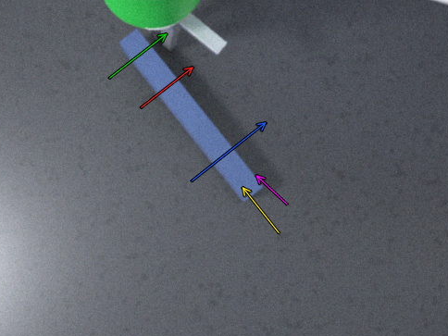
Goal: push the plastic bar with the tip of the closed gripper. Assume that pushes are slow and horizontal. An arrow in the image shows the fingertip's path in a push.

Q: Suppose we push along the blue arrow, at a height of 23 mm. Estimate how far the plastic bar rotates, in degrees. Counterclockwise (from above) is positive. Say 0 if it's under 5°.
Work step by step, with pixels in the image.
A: The push goes from (191, 181) to (265, 122).
In the image, it goes mostly right.
The center of mass is at (190, 116).
The push's line passes below the center of mass.
Pushing right, below the center of mass, turns it counterclockwise.
Answer: 36
